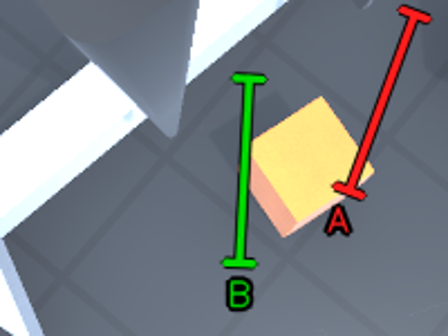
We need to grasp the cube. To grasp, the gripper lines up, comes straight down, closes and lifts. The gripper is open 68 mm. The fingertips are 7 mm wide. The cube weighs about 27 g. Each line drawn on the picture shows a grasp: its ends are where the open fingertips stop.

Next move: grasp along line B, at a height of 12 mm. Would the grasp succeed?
No
